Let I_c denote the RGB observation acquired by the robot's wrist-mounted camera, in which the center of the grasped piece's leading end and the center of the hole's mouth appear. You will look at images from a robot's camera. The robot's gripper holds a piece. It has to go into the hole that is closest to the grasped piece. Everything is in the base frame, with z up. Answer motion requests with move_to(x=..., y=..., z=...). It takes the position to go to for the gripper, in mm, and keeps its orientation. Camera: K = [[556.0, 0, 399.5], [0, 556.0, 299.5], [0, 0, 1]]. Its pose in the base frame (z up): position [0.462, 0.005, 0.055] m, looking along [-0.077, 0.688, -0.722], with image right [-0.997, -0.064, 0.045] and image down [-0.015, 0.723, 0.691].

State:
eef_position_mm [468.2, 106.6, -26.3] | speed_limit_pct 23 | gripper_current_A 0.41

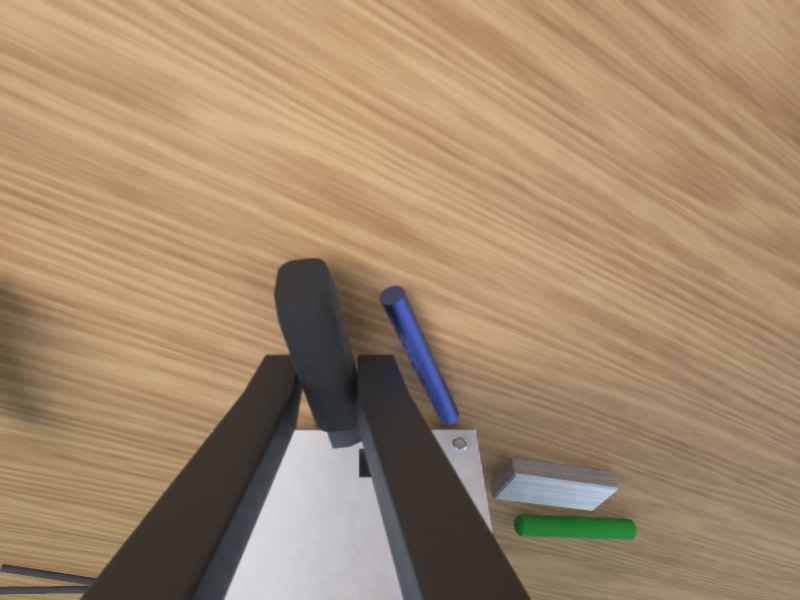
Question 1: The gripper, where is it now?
[468.2, 106.6, -26.3]
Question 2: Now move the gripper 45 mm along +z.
move_to(x=468.2, y=106.6, z=18.7)
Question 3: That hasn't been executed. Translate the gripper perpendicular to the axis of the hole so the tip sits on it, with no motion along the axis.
move_to(x=461.1, y=106.6, z=-24.8)
